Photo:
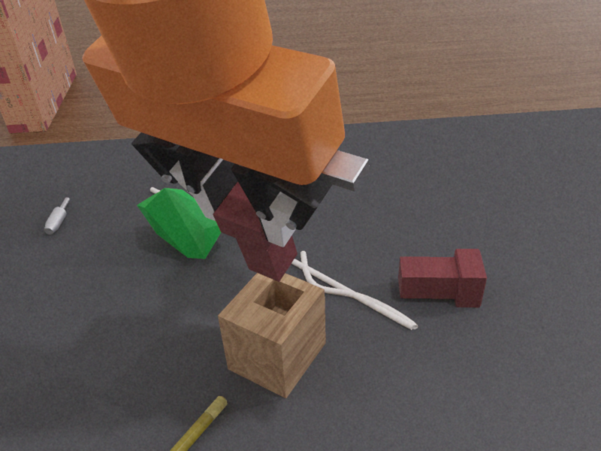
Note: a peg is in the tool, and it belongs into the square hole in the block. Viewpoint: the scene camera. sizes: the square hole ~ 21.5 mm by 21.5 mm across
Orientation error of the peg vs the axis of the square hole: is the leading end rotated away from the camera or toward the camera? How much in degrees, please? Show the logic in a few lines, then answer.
Leading end at [273, 261]
30 mm back along its center line: [261, 229]
If it were straight, that would be at [269, 219]
The difference has a component of 7.9 px toward the camera
At about 1.24 px/mm, that's 7.9 / 1.24 = 6.4 mm
Its upper end leans asin(6.4 / 30) = 12° that way, so its leading end points away from the camera
Answer: 12° away
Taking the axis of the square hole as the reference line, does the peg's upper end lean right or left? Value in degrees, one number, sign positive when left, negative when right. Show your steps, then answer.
Leading end at [273, 261]
30 mm back along its center line: [261, 229]
If it were straight, that would be at [269, 219]
The difference has a component of 8.6 px left
At about 1.96 px/mm, that's 8.6 / 1.96 = 4.4 mm
Its upper end leans asin(4.4 / 30) = 8° that way, so its leading end points right
Answer: +8
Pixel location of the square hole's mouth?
[279, 296]
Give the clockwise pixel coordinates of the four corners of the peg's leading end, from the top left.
[267, 242], [297, 254], [279, 282], [249, 269]
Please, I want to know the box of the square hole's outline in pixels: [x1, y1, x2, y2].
[253, 278, 304, 315]
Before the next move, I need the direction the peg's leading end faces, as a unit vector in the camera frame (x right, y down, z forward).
[0.16, 0.60, 0.79]
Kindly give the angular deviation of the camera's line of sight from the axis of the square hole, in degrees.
44
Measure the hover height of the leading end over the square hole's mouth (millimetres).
28.0
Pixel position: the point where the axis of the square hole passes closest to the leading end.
[275, 261]
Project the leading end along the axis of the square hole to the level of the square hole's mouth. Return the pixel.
[276, 297]
